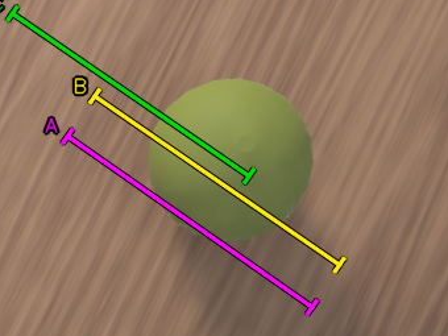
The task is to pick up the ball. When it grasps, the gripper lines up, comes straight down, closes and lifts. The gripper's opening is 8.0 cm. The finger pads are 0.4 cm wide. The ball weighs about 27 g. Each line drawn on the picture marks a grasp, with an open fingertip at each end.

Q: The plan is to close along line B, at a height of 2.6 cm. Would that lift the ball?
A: Yes.
